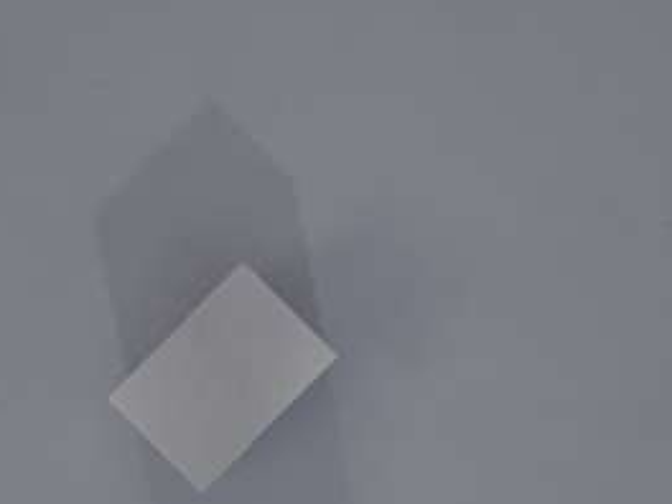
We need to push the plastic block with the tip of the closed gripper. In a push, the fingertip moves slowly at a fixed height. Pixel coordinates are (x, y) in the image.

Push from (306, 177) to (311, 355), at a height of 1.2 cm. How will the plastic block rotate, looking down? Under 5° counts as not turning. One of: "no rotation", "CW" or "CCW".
CW
